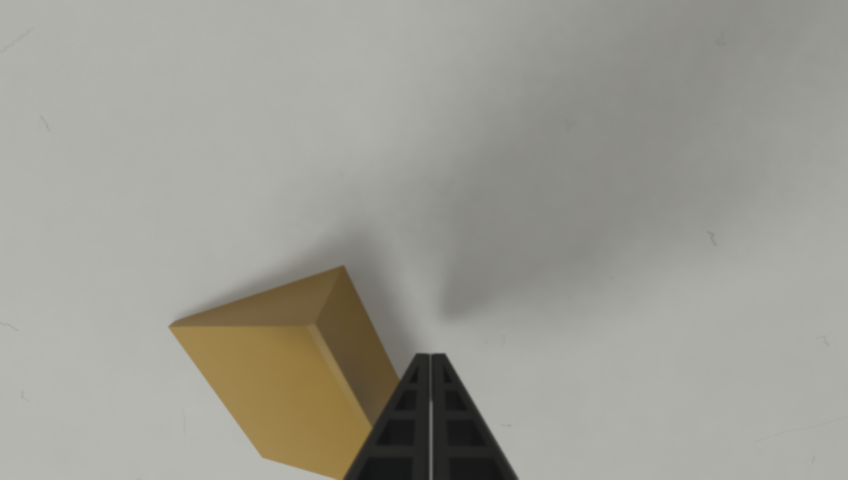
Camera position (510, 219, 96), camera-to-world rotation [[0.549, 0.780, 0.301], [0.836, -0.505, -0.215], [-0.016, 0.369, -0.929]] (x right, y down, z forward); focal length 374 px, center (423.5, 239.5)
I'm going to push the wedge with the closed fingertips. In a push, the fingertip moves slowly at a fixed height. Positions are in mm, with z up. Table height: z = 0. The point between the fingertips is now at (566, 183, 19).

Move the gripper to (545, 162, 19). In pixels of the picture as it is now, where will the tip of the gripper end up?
(318, 347)

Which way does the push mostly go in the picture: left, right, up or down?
left

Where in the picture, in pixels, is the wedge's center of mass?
(312, 384)

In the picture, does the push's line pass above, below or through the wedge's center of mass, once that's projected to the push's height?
Above it

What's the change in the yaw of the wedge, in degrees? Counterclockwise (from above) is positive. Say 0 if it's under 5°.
23

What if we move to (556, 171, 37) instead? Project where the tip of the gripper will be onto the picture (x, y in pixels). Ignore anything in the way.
(358, 420)

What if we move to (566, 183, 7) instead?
(430, 341)
